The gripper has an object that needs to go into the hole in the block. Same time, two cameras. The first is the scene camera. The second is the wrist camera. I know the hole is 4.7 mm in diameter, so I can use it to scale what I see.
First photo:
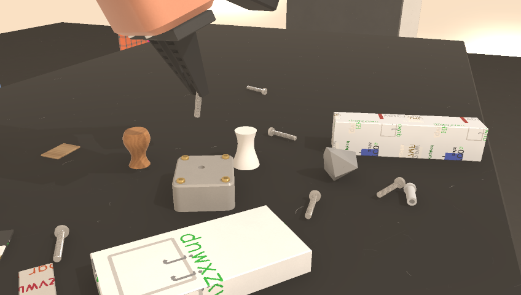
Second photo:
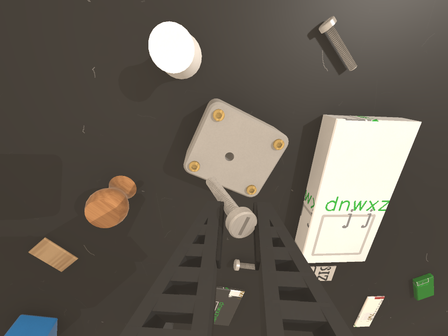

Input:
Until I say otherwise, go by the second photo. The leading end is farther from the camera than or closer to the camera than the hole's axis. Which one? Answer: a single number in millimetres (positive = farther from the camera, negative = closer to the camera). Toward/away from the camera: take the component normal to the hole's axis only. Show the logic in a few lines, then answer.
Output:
The second photo: leading end at (211, 181), hole at (229, 156)
The first photo: leading end at (197, 116), hole at (201, 167)
Let g be the gap along the axis, d the offset away from the second photo's camera, and s the offset to the right in the second photo
s ≈ -9.4 mm
In the second photo it looks 6.3 mm out along the axis: 0.36 g + 0.93 d + 0.11 s = 6.3
In the first photo it looks 34.0 mm out along the axis: 0.89 g - 0.24 d - 0.38 s = 34.0
Solving: g = 32.9 mm, d = -4.8 mm
Final answer: -4.8
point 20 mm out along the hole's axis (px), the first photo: (199, 139)
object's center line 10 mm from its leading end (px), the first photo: (198, 103)
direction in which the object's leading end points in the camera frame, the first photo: [-0.16, 0.79, 0.60]
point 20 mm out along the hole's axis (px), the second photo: (234, 173)
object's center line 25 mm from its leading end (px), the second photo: (240, 221)
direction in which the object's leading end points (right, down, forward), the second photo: [-0.35, -0.35, 0.87]
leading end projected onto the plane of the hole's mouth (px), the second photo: (209, 151)
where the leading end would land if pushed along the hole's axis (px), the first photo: (199, 160)
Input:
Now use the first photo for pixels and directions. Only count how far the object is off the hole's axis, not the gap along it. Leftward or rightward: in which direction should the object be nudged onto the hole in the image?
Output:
Rightward
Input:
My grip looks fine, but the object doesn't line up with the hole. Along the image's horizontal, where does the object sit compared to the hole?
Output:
To the left of it.
